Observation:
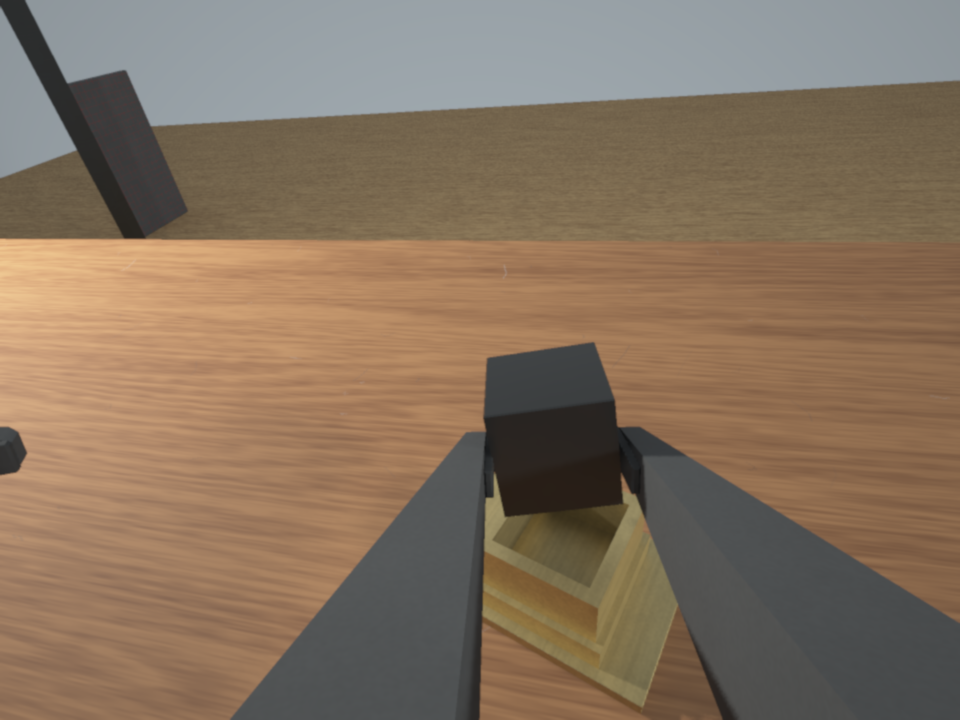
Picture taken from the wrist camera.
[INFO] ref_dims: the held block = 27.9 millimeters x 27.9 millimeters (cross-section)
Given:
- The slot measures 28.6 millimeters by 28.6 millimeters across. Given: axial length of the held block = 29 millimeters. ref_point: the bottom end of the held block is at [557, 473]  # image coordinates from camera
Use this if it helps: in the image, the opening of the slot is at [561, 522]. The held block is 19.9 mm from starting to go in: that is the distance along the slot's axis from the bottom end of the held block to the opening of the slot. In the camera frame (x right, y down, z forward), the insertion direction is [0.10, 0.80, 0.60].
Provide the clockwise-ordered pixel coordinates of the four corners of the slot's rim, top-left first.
[539, 469], [629, 504], [589, 588], [491, 540]
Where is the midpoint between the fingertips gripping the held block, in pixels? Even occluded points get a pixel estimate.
[551, 438]
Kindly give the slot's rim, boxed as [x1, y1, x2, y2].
[491, 469, 629, 588]
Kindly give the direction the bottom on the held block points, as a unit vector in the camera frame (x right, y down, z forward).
[0.18, 0.88, 0.45]
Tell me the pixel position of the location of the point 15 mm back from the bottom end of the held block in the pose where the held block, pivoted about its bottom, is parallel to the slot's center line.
[557, 431]
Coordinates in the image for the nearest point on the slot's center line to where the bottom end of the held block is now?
[561, 474]
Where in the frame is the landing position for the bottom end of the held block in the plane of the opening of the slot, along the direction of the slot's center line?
[558, 520]
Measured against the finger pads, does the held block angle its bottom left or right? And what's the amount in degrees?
7.3° right
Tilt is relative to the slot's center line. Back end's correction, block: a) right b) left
a
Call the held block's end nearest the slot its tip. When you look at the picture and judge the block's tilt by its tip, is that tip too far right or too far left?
The tip is too far right.
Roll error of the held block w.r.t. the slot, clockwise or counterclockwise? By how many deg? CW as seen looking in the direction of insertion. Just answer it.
31.4° counterclockwise
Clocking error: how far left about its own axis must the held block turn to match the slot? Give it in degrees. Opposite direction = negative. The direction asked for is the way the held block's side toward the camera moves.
31.4
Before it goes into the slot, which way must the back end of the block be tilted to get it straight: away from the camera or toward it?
The back end must be tilted 8.9° toward the camera.
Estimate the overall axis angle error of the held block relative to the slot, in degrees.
10.8
